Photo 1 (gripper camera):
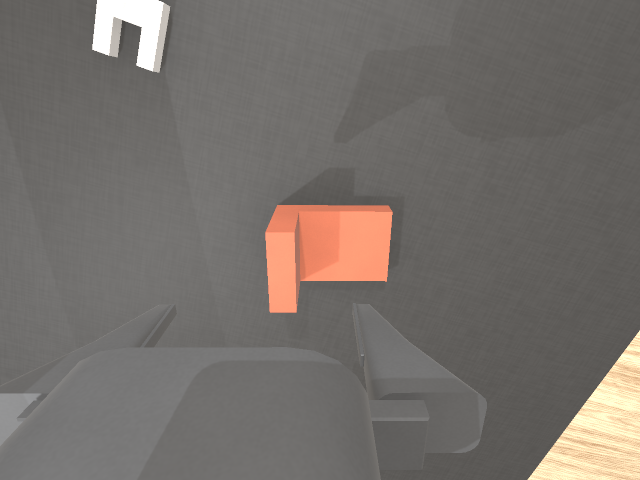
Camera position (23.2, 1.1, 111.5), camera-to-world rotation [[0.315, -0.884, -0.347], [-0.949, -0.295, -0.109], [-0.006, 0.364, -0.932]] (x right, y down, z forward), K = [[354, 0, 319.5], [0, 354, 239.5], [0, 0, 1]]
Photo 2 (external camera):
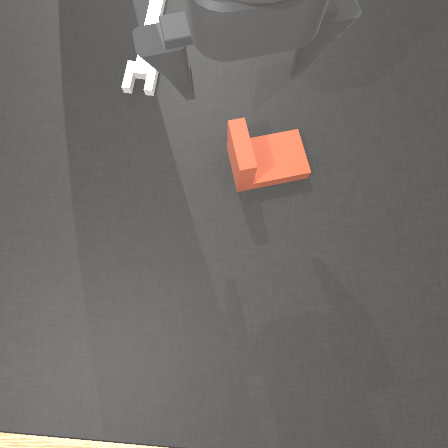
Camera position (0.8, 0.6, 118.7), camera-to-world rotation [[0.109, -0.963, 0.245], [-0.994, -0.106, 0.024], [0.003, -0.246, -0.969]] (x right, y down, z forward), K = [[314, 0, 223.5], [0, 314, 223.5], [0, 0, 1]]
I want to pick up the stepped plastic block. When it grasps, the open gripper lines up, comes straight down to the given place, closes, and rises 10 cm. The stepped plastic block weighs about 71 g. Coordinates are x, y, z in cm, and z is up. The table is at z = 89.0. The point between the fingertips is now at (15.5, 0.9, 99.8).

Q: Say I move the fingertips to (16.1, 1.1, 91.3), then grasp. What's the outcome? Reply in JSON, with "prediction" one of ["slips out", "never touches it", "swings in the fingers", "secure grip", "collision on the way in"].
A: {"prediction": "secure grip"}

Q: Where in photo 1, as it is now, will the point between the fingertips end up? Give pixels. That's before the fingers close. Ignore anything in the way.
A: (284, 221)
